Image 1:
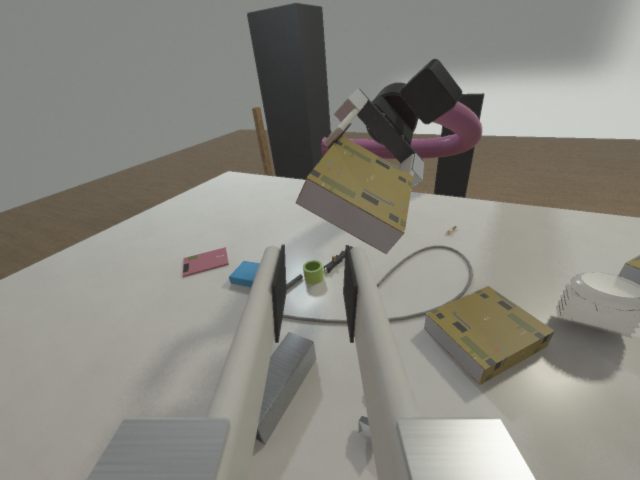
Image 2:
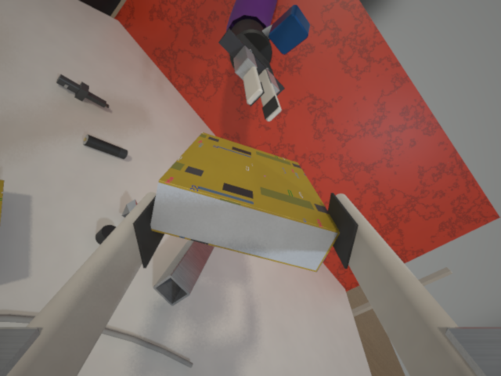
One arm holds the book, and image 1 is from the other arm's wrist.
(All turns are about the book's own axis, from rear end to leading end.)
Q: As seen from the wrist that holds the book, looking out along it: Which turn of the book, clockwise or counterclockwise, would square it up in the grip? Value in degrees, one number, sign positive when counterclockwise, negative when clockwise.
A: +17
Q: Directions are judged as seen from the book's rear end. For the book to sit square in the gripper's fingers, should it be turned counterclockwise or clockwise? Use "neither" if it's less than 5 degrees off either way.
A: counterclockwise
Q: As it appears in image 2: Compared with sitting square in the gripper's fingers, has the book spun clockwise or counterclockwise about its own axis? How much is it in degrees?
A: 17 degrees clockwise
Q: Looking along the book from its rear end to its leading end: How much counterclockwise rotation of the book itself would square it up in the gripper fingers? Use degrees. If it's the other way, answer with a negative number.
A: +17
